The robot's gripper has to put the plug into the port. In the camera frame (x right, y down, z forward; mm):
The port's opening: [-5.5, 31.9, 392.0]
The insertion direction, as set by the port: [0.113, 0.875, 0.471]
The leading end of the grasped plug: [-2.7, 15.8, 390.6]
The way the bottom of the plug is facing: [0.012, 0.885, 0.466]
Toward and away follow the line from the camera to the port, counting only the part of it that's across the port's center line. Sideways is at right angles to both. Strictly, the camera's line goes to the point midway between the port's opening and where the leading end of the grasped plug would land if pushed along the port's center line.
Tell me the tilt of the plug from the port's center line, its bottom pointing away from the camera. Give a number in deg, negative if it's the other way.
0.0

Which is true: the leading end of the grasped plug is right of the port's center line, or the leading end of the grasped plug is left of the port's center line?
right

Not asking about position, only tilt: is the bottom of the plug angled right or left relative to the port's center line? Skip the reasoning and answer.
left

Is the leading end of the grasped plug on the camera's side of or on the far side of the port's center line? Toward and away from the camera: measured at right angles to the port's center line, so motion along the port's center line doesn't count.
far side
